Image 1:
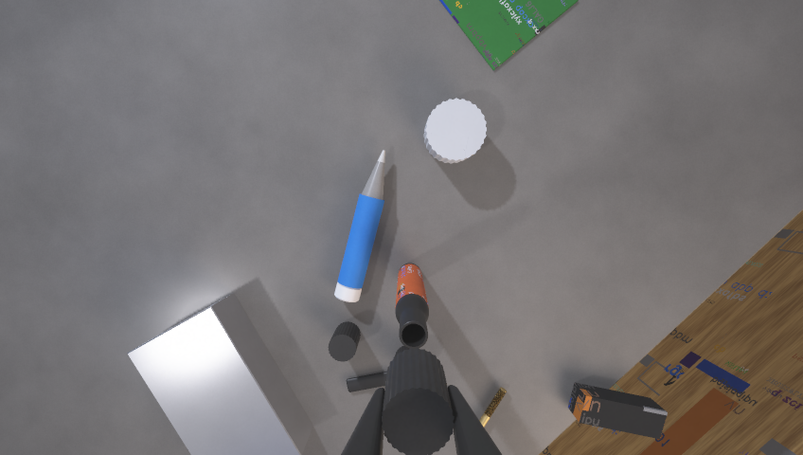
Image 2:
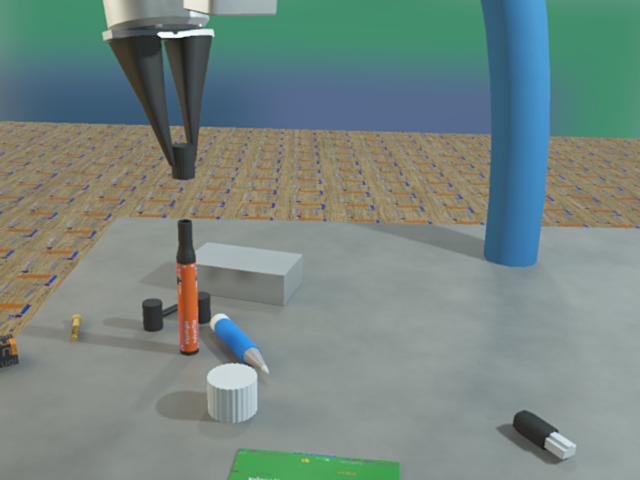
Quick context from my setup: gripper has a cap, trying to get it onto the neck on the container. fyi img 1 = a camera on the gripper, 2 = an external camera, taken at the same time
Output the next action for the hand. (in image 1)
It's lined up and straight, so slide it straight on.
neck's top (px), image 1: (413, 335)
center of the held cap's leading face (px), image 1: (415, 376)
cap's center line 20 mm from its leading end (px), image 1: (417, 412)
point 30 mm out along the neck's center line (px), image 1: (415, 370)
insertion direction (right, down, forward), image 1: [0.02, -0.10, 0.99]
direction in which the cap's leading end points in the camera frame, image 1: [0.02, -0.09, 1.00]
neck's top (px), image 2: (184, 221)
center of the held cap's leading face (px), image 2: (183, 177)
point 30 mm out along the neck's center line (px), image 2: (183, 183)
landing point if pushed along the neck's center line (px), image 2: (185, 221)
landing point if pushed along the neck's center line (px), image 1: (413, 334)
